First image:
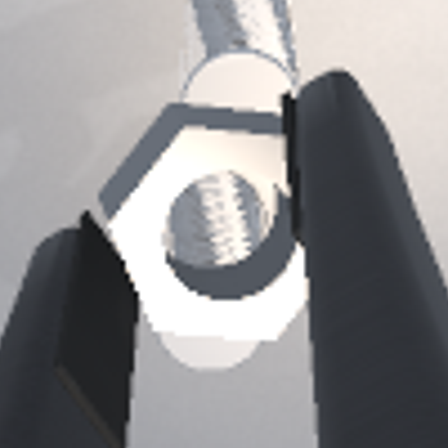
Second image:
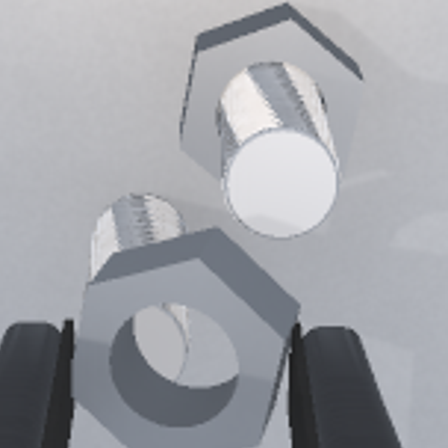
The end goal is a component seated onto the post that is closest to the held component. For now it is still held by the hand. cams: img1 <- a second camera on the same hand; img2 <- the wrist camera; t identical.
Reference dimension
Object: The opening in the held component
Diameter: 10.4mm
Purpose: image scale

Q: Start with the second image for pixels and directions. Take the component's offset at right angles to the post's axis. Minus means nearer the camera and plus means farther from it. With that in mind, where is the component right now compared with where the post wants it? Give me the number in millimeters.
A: -4 mm
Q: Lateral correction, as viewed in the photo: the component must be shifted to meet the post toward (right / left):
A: Left
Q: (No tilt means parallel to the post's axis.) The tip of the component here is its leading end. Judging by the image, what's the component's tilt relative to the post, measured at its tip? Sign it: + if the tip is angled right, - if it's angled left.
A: 11°
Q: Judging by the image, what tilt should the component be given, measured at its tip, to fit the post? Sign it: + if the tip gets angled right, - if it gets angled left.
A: -11°
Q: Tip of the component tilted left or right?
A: Right
